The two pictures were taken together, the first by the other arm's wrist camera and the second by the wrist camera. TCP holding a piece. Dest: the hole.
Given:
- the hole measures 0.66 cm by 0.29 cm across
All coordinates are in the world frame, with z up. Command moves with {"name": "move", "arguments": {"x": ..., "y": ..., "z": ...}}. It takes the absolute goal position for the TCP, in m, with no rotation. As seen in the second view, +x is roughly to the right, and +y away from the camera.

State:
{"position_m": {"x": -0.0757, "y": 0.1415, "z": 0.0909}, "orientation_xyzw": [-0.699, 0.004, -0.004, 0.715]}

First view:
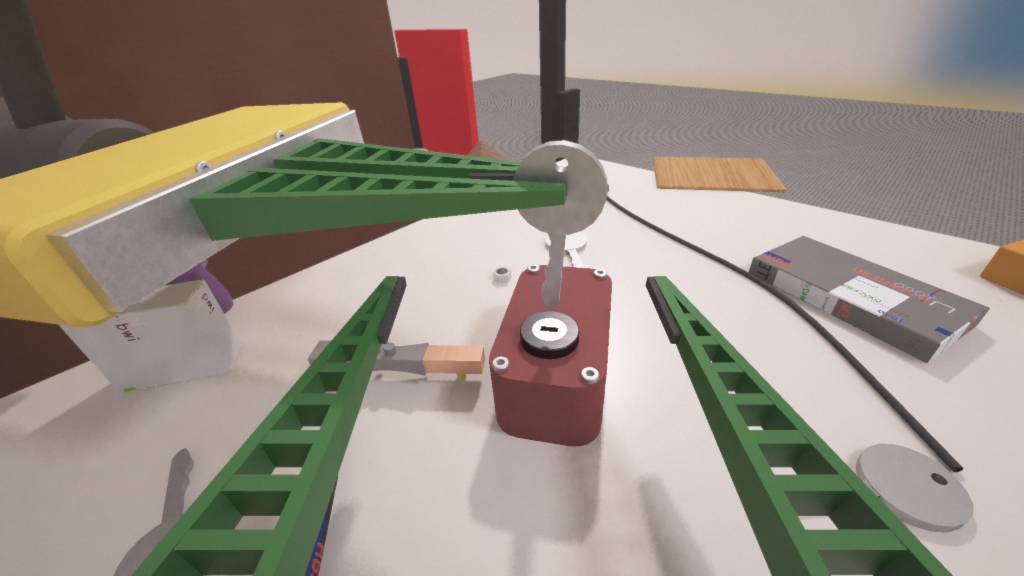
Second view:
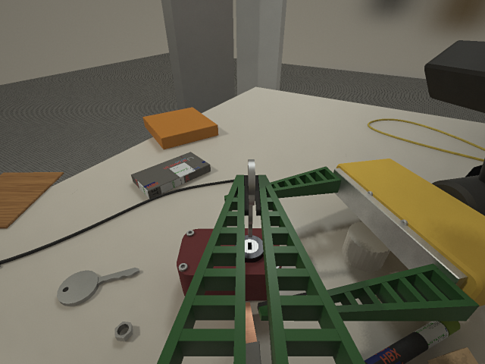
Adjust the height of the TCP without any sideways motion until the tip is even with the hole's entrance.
{"name": "move", "arguments": {"x": -0.0757, "y": 0.1415, "z": 0.0808}}

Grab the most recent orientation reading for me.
[-0.699, 0.004, -0.004, 0.715]

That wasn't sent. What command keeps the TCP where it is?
{"name": "move", "arguments": {"x": -0.0757, "y": 0.1415, "z": 0.0909}}
